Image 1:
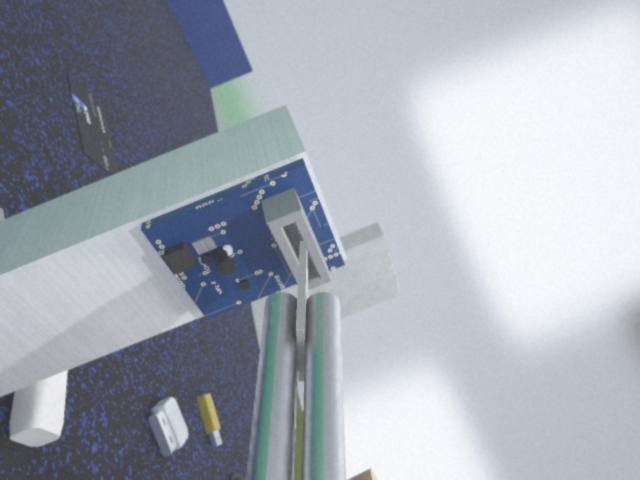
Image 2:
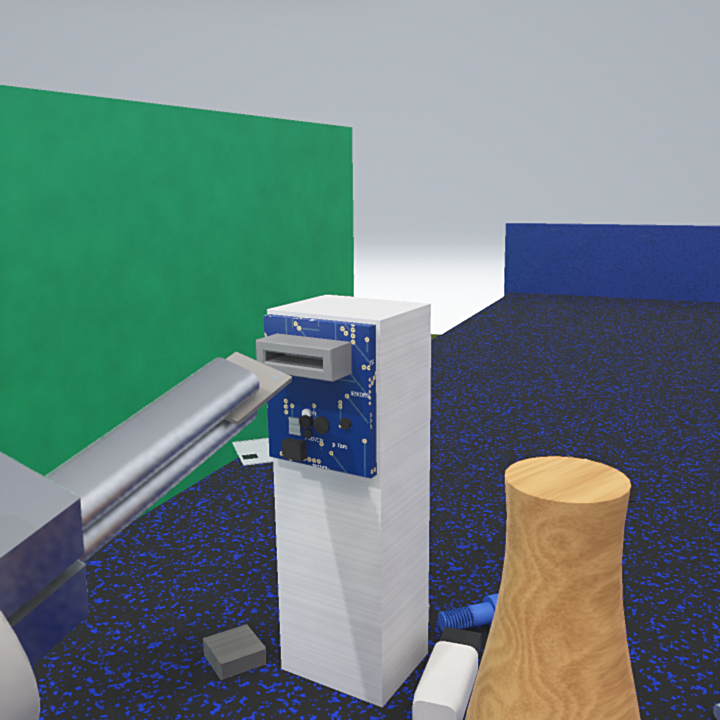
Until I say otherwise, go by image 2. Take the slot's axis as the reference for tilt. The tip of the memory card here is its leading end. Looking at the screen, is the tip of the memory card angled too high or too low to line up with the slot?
Too high
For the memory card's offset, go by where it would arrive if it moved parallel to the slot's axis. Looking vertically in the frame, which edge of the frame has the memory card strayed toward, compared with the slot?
The top edge
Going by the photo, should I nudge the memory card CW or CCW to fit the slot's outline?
Nudge it 18° CCW.
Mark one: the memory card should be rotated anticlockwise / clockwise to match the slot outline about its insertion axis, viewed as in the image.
anticlockwise
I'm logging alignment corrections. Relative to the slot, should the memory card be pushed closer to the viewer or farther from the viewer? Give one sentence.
It should be pushed closer to the viewer.
